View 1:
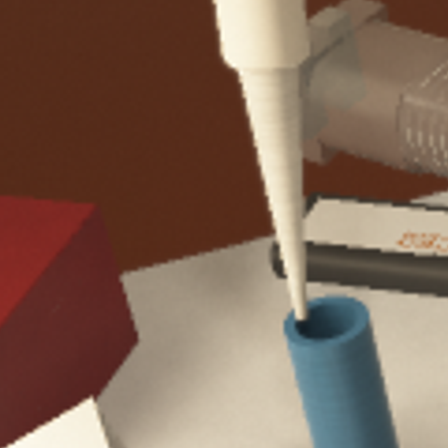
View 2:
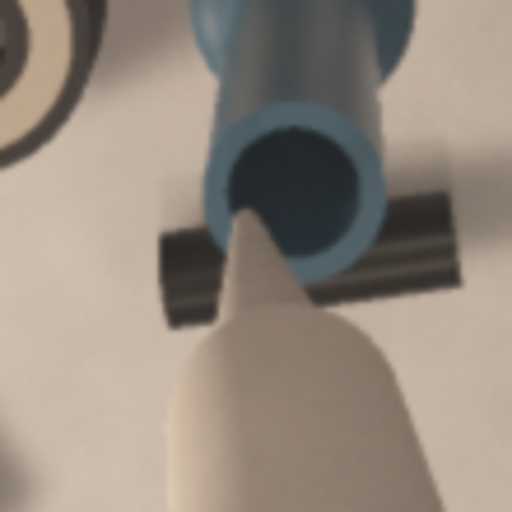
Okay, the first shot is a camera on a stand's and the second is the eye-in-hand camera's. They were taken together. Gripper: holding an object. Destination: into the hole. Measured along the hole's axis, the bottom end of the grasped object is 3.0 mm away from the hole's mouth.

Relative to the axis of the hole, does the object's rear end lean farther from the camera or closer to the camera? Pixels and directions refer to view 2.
closer

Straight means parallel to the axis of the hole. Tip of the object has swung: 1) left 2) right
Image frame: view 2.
1

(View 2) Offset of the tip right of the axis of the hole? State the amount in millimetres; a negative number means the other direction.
-4.0

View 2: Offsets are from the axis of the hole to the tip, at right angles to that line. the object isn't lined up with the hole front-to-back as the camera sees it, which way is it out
back, away from the camera
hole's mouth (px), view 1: [326, 321]
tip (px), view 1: [302, 317]
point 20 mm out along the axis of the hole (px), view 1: [305, 233]
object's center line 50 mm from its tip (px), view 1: [268, 66]
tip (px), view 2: [246, 221]
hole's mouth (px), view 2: [294, 192]
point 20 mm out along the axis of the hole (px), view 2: [289, 287]
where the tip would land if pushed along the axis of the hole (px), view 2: [247, 209]
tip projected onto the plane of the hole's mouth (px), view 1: [305, 329]

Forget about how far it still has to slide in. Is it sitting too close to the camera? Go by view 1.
Yes

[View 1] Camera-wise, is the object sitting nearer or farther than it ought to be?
nearer
